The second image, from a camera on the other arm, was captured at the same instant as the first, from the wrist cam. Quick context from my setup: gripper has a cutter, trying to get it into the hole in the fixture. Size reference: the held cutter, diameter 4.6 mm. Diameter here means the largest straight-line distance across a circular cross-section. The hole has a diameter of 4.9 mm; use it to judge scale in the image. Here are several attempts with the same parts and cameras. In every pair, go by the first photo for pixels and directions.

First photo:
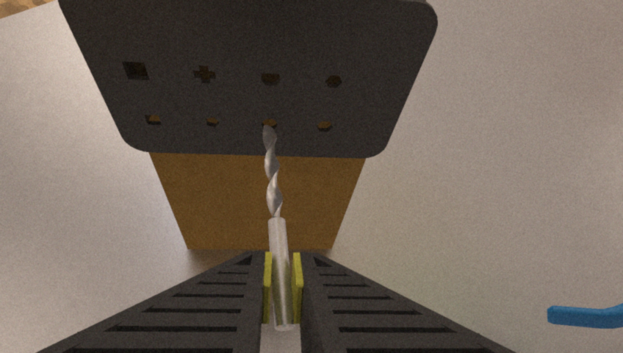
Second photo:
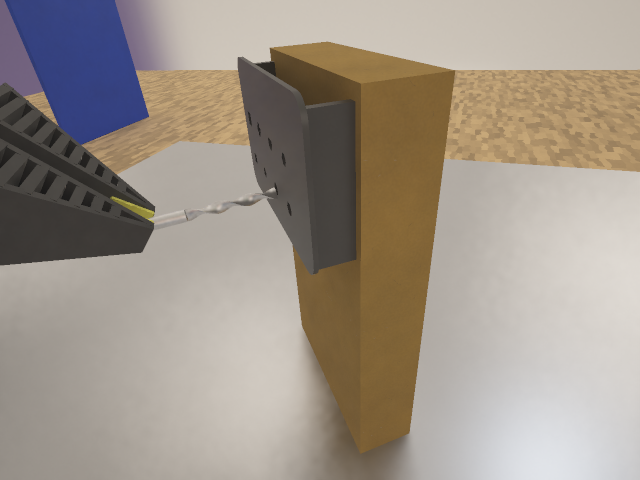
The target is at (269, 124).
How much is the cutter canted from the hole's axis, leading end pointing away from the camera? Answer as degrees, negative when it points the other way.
-1
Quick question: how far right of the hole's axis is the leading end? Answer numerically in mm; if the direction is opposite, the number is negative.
0.0

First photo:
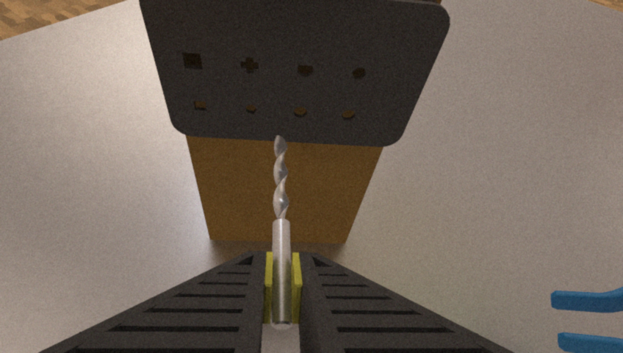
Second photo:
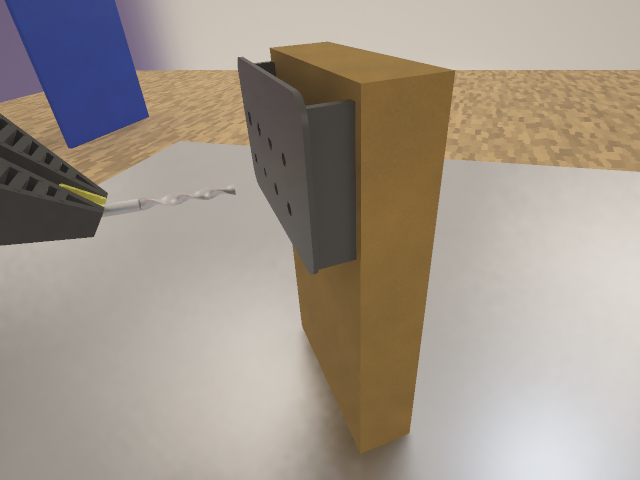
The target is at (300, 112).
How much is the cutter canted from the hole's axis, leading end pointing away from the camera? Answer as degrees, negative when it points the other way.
3
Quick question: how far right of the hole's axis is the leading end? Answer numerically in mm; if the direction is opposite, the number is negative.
-6.7

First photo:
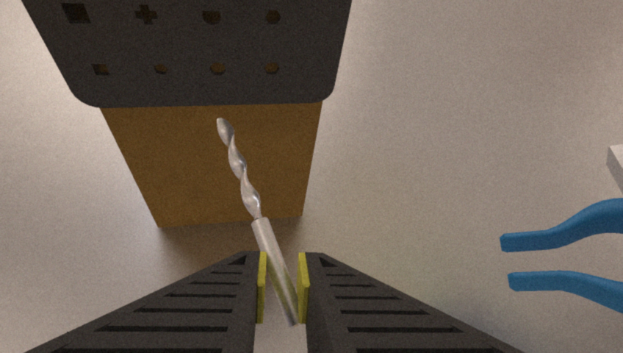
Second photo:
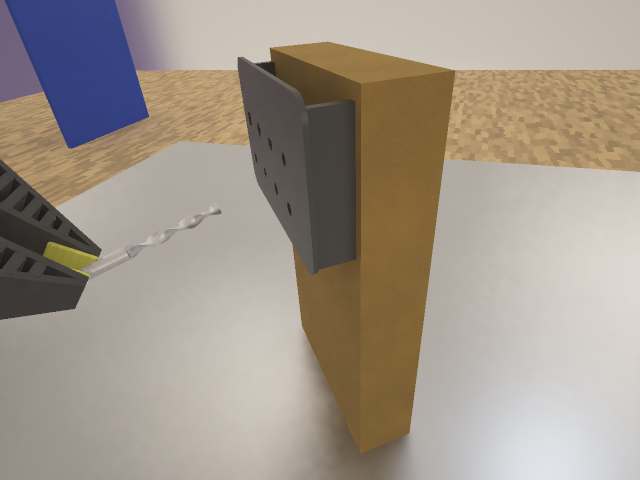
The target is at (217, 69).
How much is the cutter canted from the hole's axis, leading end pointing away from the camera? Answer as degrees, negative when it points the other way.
-8
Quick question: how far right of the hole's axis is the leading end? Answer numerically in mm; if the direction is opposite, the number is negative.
1.3

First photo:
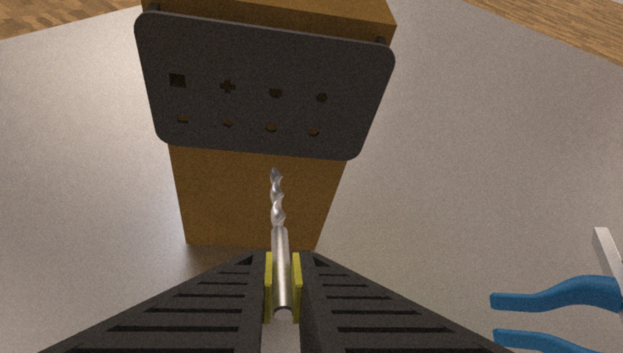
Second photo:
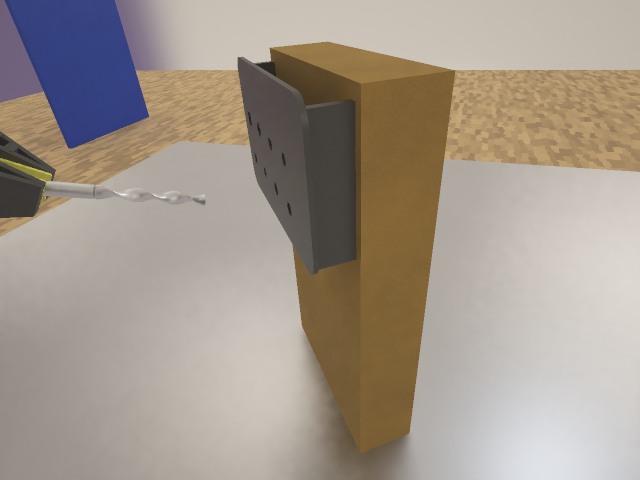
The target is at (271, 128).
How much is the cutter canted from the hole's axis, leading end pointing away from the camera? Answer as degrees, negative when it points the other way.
18
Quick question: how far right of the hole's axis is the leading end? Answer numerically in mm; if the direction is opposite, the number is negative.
2.4
